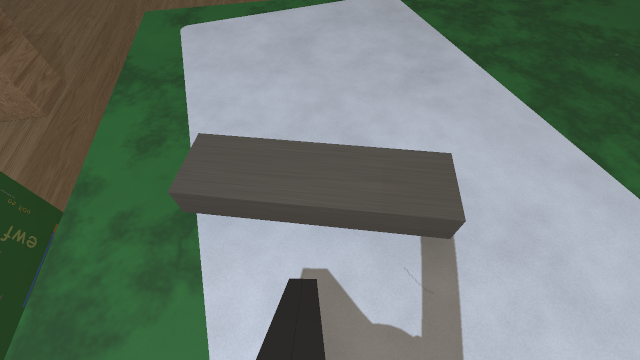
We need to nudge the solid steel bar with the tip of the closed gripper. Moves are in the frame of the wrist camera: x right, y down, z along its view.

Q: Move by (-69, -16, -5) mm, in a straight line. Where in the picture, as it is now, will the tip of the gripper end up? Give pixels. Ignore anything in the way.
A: (148, 257)

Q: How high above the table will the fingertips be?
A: 24 mm

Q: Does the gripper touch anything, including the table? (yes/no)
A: no

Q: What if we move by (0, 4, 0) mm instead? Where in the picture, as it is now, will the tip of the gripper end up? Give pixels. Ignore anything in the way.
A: (303, 296)

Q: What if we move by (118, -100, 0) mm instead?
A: (555, 73)

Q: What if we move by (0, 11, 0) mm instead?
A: (303, 312)

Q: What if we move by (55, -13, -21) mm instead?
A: (441, 277)
